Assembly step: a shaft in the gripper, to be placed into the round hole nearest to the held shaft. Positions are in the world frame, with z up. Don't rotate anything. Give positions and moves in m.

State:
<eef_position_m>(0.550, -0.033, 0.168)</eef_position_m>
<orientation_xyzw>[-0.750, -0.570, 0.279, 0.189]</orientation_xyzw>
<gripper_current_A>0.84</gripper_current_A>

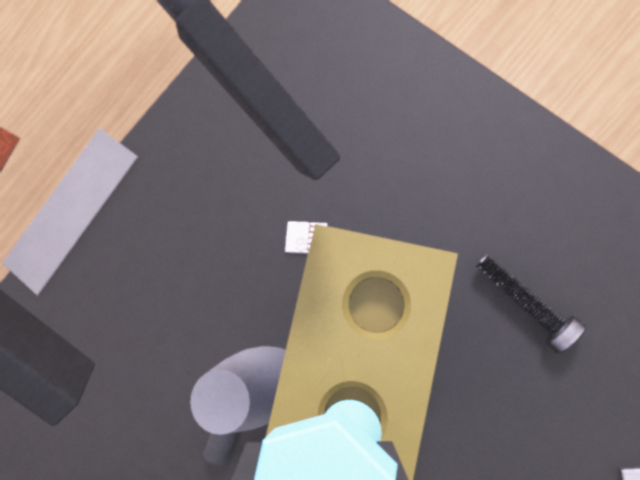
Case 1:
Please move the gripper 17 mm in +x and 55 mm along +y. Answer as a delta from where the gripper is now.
(0.017, 0.055, 0.000)
